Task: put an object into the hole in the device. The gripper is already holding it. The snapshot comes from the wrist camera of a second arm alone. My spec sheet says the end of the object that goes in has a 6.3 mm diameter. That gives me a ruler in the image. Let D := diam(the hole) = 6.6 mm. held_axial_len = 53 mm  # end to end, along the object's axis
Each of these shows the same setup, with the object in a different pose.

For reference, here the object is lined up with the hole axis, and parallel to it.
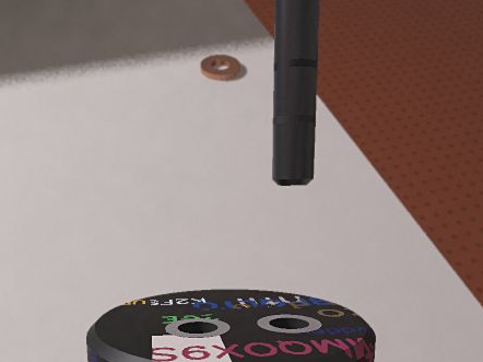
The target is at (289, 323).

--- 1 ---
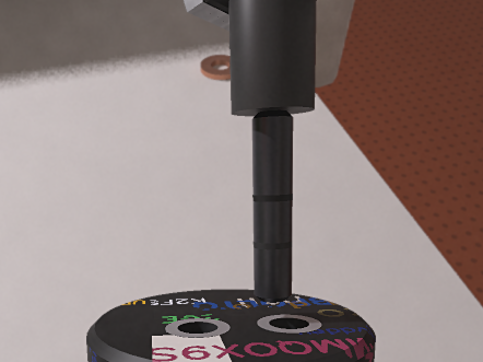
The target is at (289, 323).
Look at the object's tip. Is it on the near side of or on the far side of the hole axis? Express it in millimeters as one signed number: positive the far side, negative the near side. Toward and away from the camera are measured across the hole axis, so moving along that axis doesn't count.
2.4
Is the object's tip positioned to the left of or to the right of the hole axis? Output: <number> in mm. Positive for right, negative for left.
-2.8
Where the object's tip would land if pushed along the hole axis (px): (272, 318)
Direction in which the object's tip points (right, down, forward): [0.04, 0.97, 0.24]

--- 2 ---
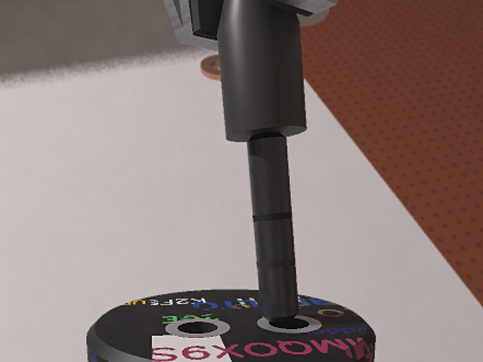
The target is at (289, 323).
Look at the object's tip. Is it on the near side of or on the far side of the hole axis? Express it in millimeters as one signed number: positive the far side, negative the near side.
1.1
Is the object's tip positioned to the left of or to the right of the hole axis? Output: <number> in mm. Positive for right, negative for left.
-1.4
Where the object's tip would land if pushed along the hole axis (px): (280, 321)
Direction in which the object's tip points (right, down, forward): [0.10, 0.99, 0.14]

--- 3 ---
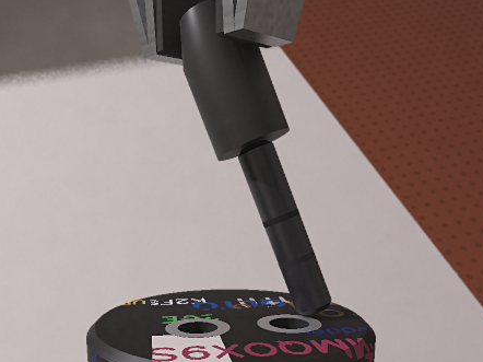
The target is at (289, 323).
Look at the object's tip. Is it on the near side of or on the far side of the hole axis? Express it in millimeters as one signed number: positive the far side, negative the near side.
5.3
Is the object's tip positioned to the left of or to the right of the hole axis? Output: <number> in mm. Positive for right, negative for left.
4.4
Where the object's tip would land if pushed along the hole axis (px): (315, 315)
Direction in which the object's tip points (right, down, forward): [0.37, 0.92, 0.10]

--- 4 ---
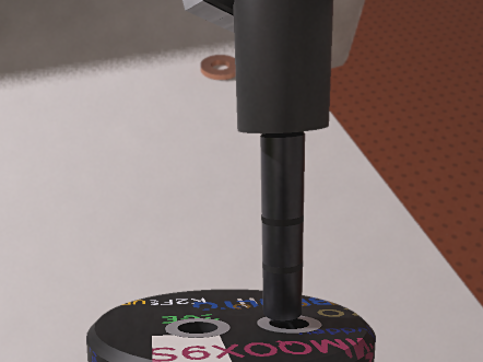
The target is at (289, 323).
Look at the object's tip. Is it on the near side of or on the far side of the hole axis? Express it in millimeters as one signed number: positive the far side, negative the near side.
0.4
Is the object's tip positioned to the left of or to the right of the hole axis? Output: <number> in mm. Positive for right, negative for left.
-1.1
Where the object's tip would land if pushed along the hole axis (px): (282, 322)
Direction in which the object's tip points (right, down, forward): [0.07, 0.92, 0.40]

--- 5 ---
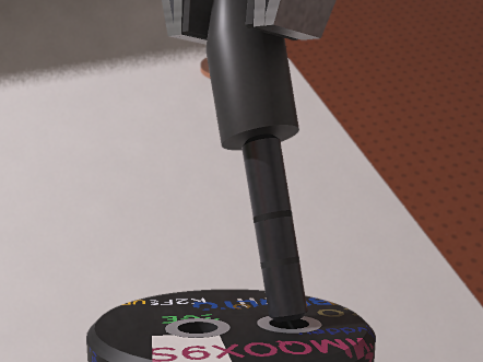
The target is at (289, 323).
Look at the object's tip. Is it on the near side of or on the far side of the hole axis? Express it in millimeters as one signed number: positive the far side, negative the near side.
0.0
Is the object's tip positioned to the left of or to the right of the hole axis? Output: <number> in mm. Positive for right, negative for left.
0.0
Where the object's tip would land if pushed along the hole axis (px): (289, 323)
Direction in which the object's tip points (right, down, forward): [0.16, 0.99, 0.03]

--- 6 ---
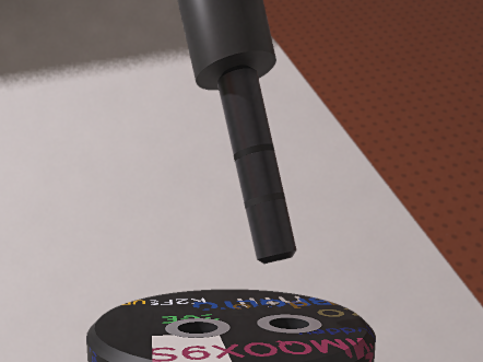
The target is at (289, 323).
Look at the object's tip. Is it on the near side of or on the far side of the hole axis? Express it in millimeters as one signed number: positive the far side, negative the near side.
-2.5
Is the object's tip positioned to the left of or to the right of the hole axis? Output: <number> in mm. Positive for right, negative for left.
-2.0
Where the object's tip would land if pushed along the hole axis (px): (276, 327)
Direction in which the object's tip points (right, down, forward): [0.22, 0.98, 0.02]

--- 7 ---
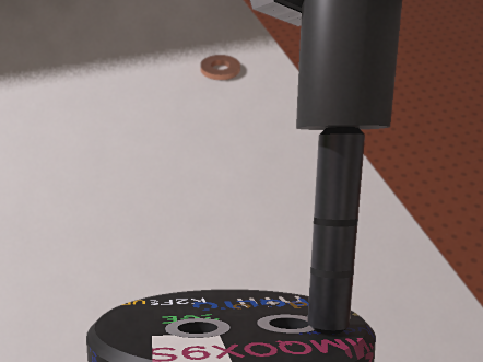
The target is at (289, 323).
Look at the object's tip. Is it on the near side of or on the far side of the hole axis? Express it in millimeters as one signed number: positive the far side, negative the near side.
-3.1
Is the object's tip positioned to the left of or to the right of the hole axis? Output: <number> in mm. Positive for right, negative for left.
6.1
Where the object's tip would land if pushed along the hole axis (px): (327, 330)
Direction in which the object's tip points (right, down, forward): [0.00, 0.97, 0.26]
